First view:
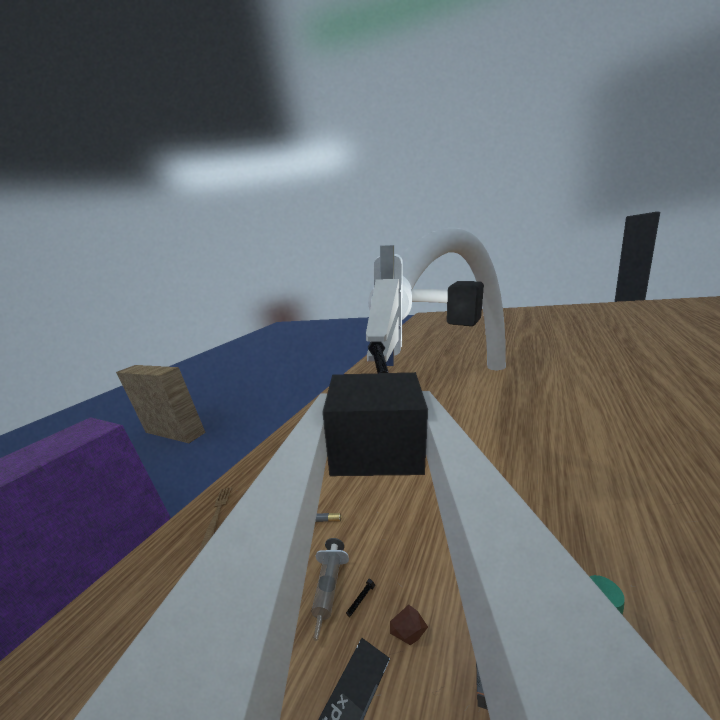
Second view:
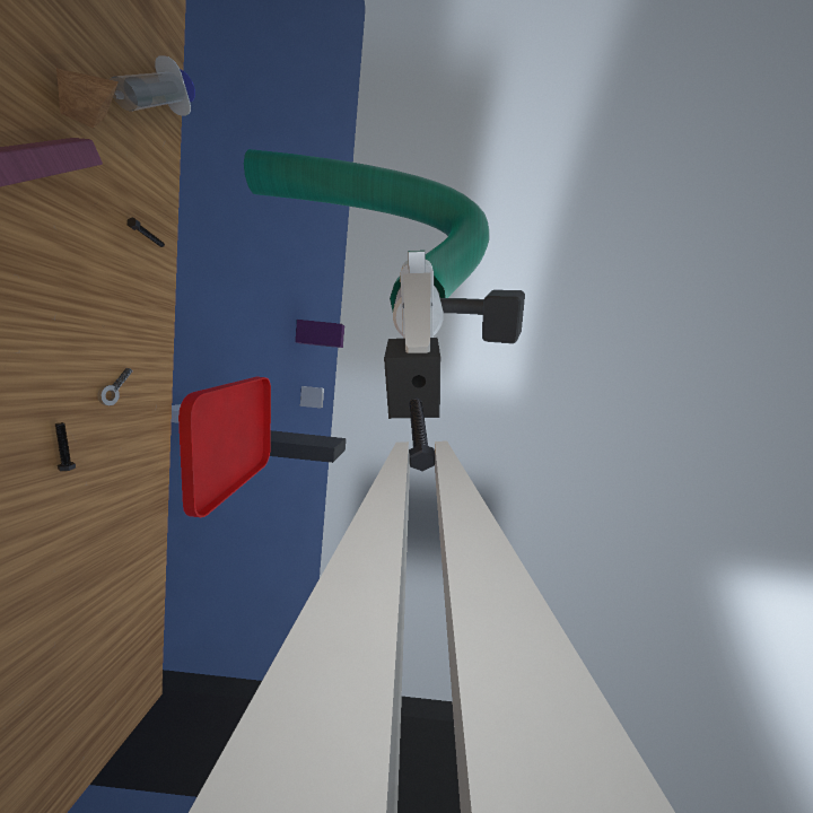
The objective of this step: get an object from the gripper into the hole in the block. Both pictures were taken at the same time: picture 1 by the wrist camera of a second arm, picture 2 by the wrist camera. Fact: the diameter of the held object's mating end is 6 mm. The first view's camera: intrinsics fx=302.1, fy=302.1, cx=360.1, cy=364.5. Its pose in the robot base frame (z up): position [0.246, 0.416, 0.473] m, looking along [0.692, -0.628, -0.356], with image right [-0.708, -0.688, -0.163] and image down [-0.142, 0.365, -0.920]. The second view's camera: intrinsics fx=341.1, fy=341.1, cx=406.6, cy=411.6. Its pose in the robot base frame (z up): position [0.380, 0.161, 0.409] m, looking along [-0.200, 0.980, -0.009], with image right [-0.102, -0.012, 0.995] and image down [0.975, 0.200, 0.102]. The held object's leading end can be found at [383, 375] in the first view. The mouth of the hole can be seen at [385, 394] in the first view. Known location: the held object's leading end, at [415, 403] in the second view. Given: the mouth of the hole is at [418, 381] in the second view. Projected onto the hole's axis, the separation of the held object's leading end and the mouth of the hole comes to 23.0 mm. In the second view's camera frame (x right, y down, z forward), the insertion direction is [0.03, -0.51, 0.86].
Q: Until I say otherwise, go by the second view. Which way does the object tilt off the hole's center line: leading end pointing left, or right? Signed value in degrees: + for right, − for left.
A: -4

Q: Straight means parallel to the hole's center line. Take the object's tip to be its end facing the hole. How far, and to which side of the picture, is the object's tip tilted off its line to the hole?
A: 4° to the left

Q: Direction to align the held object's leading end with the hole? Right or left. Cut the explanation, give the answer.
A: Right

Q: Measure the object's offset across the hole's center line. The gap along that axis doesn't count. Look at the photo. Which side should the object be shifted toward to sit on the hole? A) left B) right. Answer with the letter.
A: B

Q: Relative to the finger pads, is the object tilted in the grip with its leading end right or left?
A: Left
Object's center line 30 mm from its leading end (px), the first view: [377, 351]
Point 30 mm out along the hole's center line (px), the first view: [382, 367]
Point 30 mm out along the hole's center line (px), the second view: [419, 411]
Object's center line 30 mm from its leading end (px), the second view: [420, 446]
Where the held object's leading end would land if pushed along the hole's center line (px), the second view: [415, 381]
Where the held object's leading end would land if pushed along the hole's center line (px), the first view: [386, 397]
